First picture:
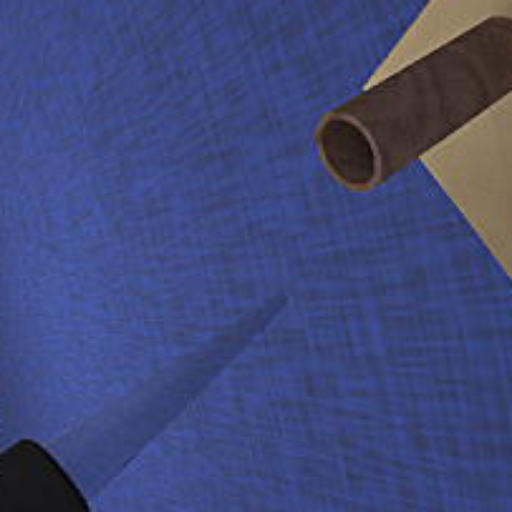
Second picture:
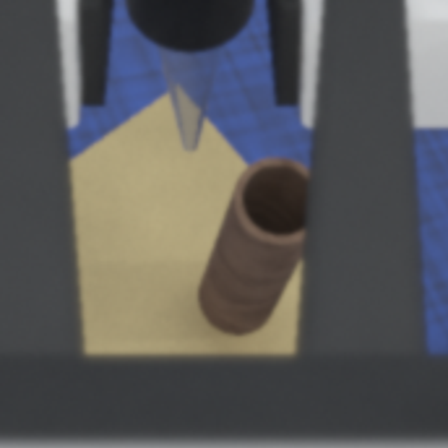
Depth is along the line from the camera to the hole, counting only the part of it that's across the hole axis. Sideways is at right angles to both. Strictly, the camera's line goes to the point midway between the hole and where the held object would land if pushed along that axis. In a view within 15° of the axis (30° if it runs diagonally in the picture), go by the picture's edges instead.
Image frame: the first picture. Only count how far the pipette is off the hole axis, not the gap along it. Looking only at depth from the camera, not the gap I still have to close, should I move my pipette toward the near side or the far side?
Toward the near side.
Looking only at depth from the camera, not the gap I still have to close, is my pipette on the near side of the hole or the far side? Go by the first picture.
It's on the far side.
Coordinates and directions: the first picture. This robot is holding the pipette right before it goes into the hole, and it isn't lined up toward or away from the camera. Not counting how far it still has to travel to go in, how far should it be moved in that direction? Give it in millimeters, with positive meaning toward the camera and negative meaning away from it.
+9 mm
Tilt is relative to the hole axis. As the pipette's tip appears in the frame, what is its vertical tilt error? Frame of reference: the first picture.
Tip tilted up
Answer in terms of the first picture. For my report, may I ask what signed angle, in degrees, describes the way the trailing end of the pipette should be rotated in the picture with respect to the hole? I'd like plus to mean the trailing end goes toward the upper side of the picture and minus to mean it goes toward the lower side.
+5.8°
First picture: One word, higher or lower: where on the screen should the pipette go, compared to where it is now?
higher
